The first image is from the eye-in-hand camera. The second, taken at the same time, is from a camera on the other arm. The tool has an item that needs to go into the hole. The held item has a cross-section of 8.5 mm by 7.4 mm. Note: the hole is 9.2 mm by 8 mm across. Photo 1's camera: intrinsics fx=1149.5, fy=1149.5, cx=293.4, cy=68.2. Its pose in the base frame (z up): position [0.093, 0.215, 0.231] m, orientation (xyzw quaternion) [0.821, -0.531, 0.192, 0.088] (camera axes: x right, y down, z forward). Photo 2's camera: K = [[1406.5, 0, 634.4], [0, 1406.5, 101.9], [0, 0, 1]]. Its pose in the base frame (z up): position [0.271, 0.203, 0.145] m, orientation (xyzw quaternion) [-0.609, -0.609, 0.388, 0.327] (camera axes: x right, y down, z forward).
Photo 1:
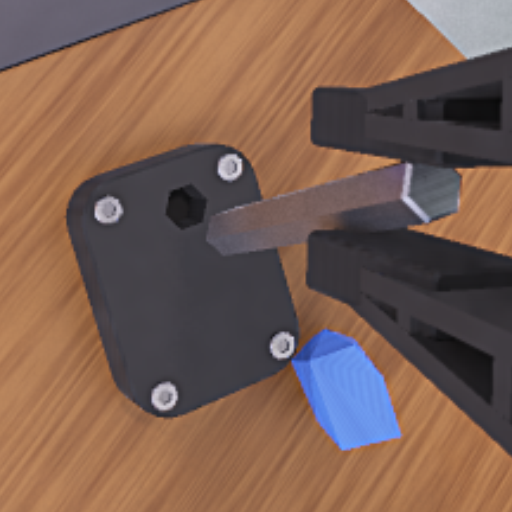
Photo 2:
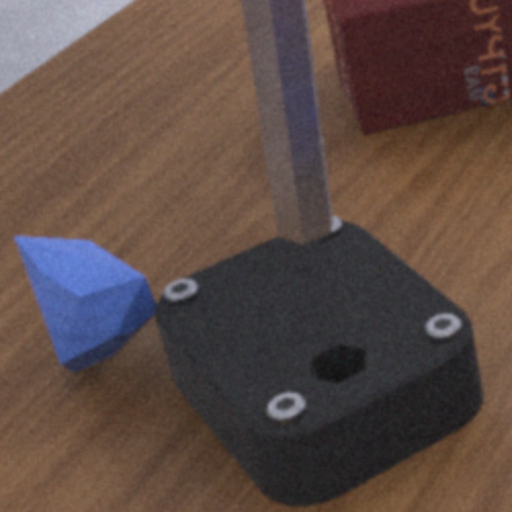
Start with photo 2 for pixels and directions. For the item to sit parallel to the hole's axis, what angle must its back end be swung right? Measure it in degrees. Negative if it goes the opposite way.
-4
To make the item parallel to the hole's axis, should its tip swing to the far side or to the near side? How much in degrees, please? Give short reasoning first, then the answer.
Tip at (305, 227)
30 mm back along its center line: (281, 50)
If it were straight, that would be at (263, 39)
The difference has a component of 12.7 px to the near side
At about 3.19 px/mm, that's 12.7 / 3.19 = 4.0 mm
Its back end leans asin(4.0 / 30) = 8° that way, so its tip points to the far side
Final answer: Near side, 8°
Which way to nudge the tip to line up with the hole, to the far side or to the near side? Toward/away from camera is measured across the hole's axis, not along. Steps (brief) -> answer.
Photo 2: tip at (305, 227), hole at (338, 363)
Photo 1: tip at (226, 232), hole at (186, 206)
Let g be the gap along the axis, d the offset away from photo 2's camera, and s the offset to the right in photo 2
s ≈ -0.3 mm
In photo 2 it looks 19.7 mm out along the axis: 0.79 g + 0.61 d = 19.7
In photo 1 it looks 3.4 mm across the axis (down is positive): 0.99 d + 0.12 s = 3.4
Solving: g = 22.3 mm, d = 3.5 mm
Final answer: Near side
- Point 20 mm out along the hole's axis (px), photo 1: (222, 212)
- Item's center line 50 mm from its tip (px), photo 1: (333, 209)
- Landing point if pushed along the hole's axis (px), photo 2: (333, 350)
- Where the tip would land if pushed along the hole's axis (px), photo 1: (187, 224)
